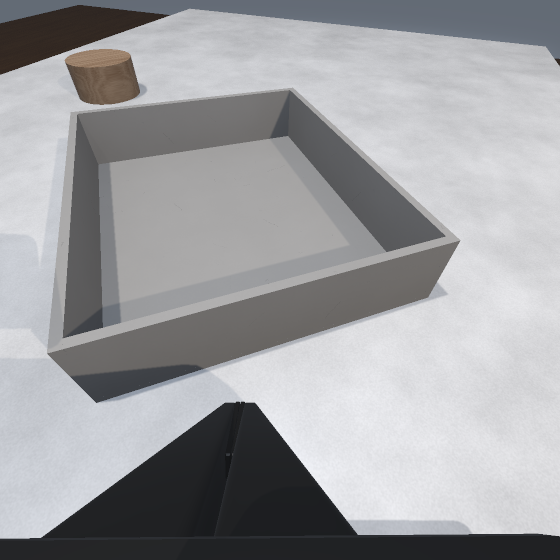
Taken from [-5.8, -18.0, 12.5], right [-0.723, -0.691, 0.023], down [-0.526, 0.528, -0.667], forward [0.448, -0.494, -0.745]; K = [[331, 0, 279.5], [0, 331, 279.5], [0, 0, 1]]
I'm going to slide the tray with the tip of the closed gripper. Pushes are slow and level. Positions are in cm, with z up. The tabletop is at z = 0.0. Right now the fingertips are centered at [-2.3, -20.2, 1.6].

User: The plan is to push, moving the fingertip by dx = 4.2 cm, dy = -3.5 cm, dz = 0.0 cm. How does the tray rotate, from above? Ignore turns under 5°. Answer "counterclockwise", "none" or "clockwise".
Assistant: none

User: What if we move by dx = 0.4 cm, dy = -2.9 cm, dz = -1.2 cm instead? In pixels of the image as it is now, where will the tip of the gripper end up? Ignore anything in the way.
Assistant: [289, 363]

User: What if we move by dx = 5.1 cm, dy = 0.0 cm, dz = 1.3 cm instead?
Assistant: [145, 300]

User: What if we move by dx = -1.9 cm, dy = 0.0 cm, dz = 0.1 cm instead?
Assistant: [283, 455]
